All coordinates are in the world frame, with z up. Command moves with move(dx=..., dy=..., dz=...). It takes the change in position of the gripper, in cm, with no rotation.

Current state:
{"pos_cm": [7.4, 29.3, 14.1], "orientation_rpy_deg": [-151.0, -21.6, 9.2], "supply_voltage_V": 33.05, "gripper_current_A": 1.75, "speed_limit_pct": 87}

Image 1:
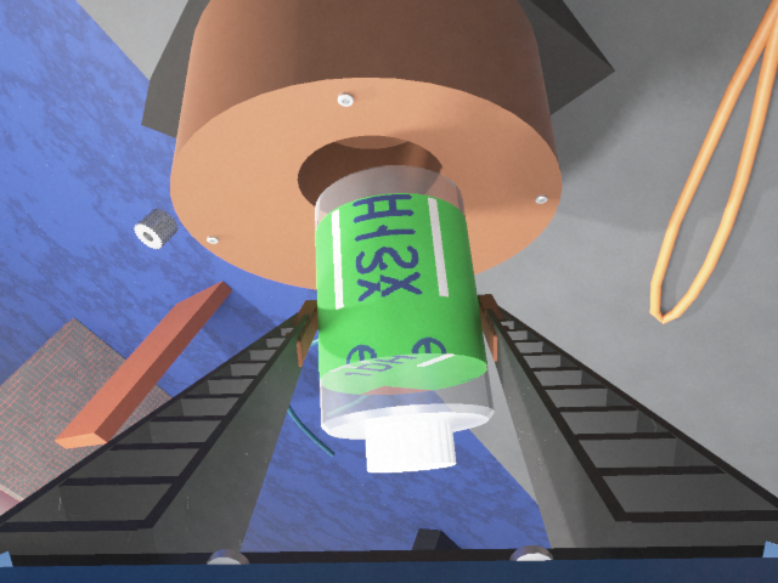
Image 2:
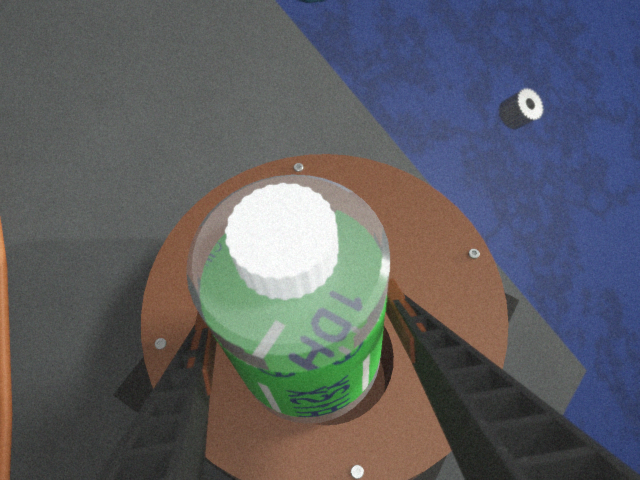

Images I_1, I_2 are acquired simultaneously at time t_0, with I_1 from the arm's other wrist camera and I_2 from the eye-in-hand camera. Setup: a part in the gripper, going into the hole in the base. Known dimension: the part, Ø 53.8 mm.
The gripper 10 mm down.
move(dx=0.0, dy=0.0, dz=-1.0)
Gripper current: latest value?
1.75 A
